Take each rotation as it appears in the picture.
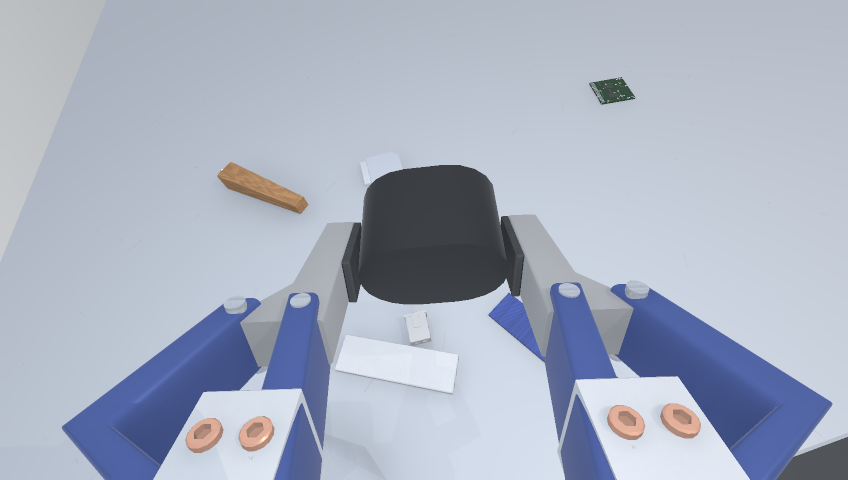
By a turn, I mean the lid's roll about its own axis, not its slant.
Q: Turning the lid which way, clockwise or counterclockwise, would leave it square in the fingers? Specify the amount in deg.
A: 4.5° clockwise
